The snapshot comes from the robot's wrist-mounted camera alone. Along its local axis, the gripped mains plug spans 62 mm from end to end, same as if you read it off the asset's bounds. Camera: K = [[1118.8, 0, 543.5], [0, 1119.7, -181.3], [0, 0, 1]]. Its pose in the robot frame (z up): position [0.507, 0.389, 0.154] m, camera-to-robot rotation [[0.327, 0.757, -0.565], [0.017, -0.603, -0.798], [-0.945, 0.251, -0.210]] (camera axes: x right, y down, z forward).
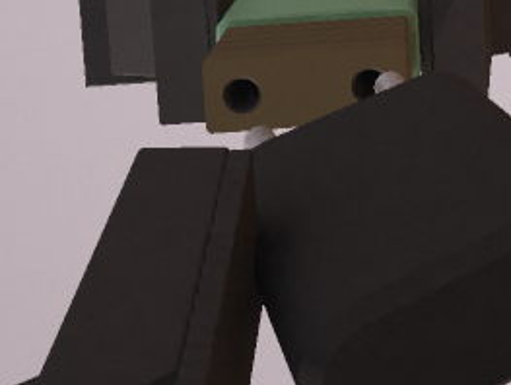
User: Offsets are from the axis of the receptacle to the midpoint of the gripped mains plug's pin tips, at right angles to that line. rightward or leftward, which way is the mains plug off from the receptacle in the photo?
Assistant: rightward
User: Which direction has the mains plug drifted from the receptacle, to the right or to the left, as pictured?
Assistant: It has drifted to the right.
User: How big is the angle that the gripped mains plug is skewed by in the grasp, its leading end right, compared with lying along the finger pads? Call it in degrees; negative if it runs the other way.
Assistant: -18
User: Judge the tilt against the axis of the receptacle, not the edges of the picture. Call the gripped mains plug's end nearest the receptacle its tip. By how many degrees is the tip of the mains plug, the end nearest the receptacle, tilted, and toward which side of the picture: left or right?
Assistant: 18° to the left
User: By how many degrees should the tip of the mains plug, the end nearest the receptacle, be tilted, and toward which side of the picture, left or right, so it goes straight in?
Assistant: 18° to the right
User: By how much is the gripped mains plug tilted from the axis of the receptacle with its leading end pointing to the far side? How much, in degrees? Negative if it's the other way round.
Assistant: 6
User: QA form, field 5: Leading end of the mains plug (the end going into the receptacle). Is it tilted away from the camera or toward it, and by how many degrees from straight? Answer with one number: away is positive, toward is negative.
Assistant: 6°
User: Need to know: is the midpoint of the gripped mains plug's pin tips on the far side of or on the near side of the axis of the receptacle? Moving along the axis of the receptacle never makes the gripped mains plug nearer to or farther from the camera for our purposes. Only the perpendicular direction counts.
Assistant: near side
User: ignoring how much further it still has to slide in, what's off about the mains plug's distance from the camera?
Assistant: it's too close
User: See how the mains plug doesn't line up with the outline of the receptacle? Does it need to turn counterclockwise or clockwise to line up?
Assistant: clockwise
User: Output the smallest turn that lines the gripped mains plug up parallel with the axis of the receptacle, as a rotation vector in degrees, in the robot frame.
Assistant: [13, -13, 4]
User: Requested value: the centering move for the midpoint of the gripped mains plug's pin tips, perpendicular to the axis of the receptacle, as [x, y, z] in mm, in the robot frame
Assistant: [-0.4, -0.4, 4.0]
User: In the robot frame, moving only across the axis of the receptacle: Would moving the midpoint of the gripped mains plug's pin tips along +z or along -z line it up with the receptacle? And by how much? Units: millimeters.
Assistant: +z, 4 mm
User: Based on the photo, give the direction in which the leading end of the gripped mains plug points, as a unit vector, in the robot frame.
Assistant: [-0.70, -0.69, 0.18]
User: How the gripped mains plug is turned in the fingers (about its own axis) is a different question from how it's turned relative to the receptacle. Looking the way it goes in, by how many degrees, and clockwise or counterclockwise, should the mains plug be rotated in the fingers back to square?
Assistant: It should be rotated 17° clockwise back to square.
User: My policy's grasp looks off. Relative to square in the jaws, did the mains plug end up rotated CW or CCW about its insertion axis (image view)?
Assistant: CCW
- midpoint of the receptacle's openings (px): (306, 90)
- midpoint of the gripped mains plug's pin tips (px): (325, 112)
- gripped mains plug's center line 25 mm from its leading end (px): (374, 176)
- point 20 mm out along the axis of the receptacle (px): (289, 140)
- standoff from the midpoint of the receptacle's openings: 12 mm
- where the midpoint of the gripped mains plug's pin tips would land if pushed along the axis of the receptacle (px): (332, 84)
